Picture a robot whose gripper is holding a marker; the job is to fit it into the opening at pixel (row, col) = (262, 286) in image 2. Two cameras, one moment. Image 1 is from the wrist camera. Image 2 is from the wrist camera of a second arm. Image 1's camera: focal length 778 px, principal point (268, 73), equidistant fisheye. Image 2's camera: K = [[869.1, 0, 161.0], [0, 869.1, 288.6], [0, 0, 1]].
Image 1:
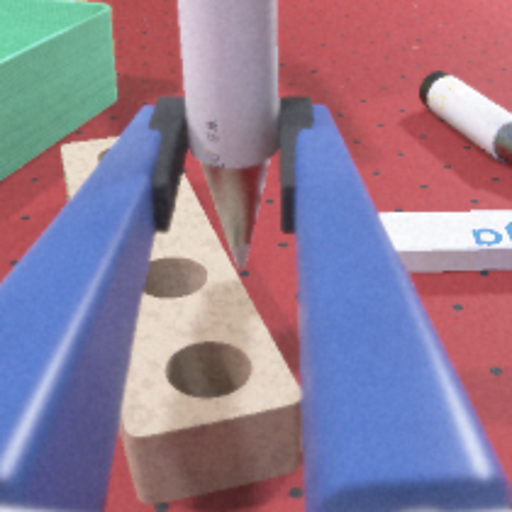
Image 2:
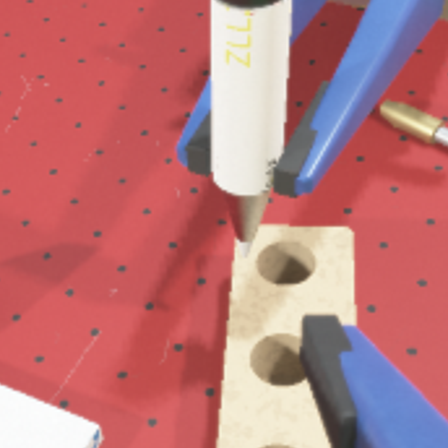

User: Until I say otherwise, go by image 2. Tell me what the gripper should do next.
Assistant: Tilt the marker's rear end 2 deg left and 3 deg towards the camera, pivoting on its leading end. Shift the marker 12 mm right and 11 mm away from the camera. Then guide it straight in.
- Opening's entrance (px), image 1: (208, 368)
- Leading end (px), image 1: (241, 266)
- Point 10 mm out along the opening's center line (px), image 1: (205, 331)
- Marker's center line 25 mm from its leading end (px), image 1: (235, 164)
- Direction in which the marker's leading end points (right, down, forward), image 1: [0.03, 0.92, 0.40]
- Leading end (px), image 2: (245, 255)
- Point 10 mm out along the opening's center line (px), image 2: (286, 239)
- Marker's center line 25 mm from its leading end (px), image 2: (246, 186)
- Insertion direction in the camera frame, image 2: [0.10, 0.65, 0.76]
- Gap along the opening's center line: 16 mm
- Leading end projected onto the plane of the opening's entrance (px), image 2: (246, 292)
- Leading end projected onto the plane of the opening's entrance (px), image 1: (243, 325)

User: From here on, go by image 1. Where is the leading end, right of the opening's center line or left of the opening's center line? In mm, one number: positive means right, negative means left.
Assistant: 8

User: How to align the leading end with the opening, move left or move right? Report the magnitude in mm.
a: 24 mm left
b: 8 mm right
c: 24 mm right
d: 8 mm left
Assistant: d

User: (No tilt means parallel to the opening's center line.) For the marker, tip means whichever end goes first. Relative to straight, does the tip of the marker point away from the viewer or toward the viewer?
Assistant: away

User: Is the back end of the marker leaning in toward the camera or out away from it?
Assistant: toward
